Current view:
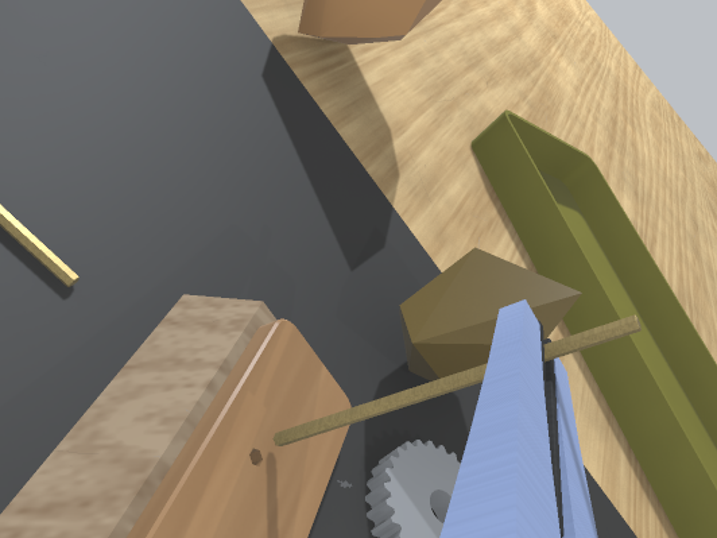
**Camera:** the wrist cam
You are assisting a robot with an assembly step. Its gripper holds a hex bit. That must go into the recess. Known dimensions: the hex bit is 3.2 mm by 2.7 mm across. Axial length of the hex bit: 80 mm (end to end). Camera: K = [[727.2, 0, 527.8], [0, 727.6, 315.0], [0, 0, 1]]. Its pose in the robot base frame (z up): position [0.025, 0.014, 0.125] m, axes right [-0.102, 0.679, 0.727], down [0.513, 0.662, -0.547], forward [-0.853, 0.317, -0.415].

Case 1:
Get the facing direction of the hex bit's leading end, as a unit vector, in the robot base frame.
[0.01, -0.32, -0.95]
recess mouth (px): [256, 457]
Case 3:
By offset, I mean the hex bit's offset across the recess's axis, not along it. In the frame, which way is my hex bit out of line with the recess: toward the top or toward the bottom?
top
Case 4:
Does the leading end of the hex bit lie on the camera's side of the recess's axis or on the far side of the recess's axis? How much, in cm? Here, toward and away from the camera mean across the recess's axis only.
far side, 0.6 cm
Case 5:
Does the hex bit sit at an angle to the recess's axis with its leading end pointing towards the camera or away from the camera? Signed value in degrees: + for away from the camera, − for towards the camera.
1
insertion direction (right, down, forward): [-0.91, 0.31, 0.26]
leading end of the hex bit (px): [277, 440]
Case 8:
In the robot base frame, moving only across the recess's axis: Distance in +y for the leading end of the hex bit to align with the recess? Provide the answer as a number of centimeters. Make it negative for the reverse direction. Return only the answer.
-0.1
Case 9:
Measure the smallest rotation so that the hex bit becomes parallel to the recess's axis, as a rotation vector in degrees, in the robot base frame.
[-1, -1, 0]
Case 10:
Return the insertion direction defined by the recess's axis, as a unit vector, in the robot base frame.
[0.02, -0.33, -0.94]
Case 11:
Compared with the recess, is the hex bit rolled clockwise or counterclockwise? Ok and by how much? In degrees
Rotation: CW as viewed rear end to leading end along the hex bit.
Unclear from this view: probably between 20° clockwise and 11° counterclockwise. A closer look or another angle would help.
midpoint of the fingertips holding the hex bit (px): [534, 335]
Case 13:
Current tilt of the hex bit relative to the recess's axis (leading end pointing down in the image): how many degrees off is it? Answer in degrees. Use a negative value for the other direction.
0
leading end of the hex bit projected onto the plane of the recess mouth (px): [270, 442]
